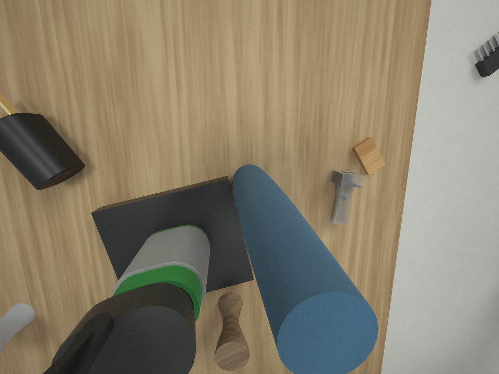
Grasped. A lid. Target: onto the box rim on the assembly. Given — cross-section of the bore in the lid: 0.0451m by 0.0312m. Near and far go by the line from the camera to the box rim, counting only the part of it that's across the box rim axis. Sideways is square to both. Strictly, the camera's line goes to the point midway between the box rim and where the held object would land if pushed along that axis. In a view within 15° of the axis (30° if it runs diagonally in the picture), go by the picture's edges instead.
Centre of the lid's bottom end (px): (139, 327)
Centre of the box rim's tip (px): (153, 312)
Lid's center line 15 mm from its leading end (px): (131, 348)
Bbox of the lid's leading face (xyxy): [78, 282, 194, 372]
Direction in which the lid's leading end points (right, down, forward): [-0.23, -0.02, 0.97]
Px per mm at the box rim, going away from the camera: 1.9
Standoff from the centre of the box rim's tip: 7.2 mm
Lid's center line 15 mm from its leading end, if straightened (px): (126, 356)
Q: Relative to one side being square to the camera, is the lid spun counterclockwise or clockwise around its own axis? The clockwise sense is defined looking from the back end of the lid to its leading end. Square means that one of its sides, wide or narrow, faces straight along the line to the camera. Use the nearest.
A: Counterclockwise
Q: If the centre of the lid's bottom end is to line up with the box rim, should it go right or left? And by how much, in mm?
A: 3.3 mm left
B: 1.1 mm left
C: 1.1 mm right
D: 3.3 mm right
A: D
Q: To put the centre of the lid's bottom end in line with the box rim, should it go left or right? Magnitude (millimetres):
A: 3.3 mm right
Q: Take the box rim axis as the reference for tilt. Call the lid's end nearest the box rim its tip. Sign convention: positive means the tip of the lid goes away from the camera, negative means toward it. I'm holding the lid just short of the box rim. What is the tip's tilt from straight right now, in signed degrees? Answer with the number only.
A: 13.4
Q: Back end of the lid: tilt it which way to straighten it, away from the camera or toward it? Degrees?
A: Away from the camera, 13.4°
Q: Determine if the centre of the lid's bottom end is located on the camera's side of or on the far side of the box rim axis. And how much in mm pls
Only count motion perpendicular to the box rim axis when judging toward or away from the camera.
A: 2.7 mm to the far side
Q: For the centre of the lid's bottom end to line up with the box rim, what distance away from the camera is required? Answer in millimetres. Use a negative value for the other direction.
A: -2.7
